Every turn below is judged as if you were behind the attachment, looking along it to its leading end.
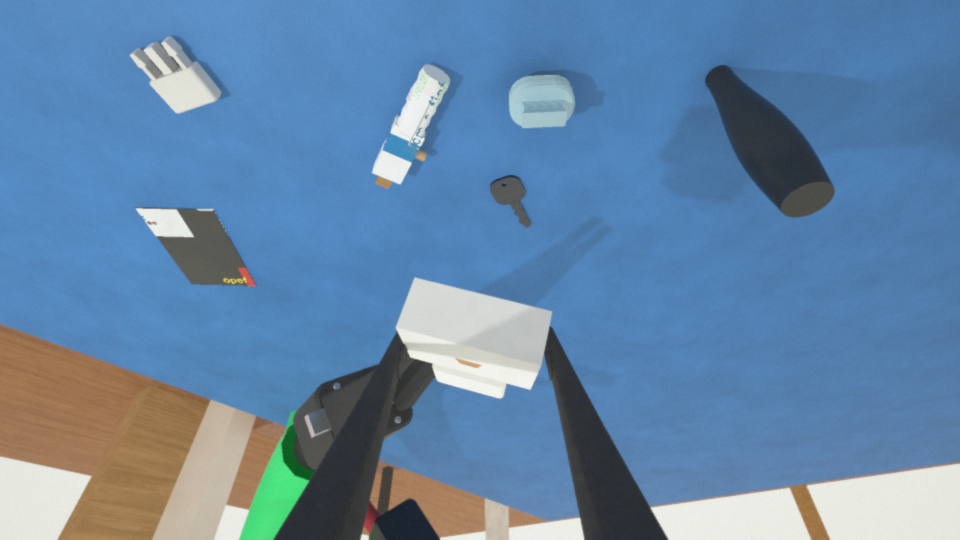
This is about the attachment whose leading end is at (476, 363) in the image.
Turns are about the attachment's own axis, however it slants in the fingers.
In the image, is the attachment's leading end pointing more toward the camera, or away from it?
Away
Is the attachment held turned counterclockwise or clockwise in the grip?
Clockwise
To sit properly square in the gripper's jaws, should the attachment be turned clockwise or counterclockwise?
Counterclockwise
